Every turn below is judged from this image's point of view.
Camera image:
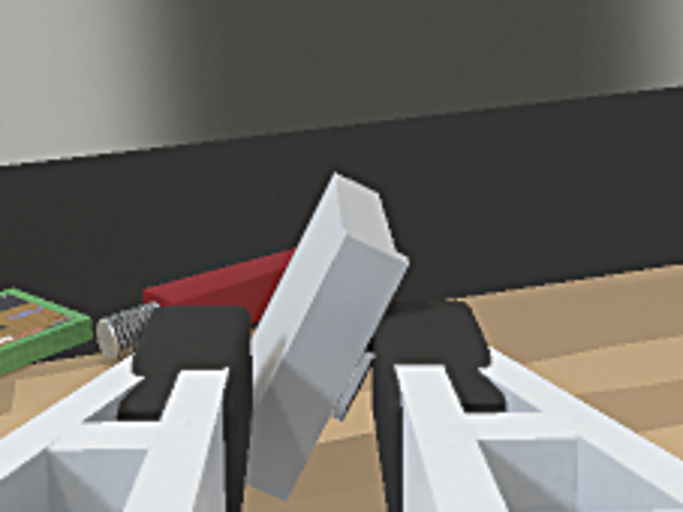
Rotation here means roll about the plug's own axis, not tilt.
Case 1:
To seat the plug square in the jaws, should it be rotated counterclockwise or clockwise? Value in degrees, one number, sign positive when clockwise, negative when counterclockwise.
-27

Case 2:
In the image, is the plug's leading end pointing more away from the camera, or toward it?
away

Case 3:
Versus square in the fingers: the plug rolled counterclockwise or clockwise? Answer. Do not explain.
clockwise
